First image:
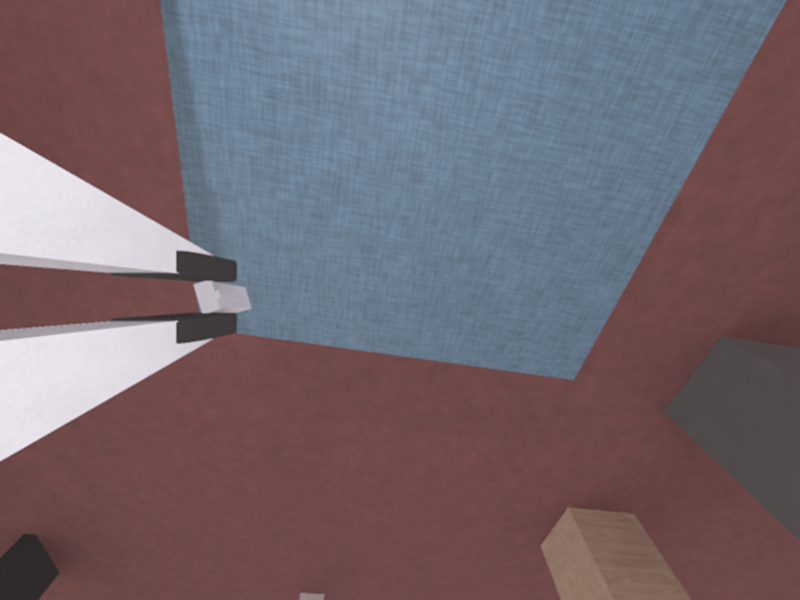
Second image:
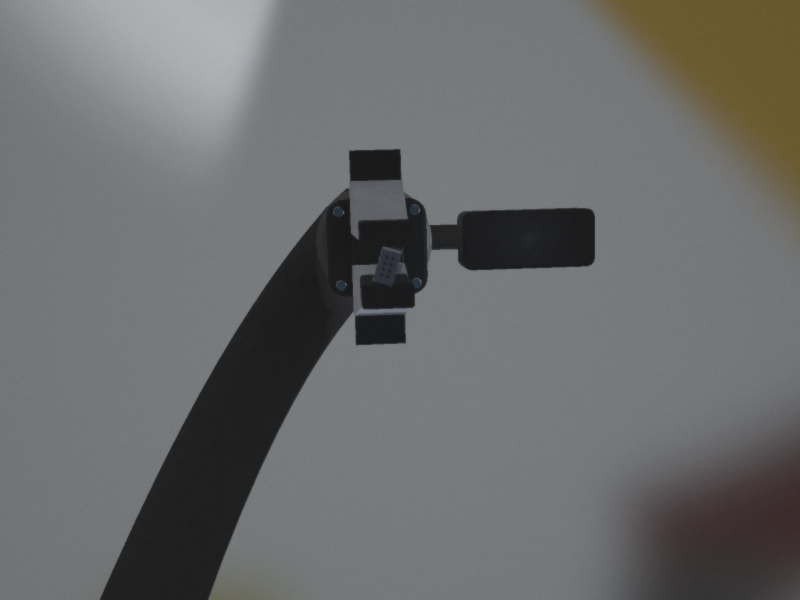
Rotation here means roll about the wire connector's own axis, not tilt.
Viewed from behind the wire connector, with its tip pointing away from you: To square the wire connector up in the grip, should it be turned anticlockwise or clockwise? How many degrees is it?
clockwise, 18°

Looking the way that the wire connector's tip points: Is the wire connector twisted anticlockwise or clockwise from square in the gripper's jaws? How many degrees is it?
anticlockwise, 18°

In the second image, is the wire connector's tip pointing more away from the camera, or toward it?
toward

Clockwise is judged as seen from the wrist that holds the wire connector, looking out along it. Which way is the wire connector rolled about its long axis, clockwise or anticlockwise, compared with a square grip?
anticlockwise
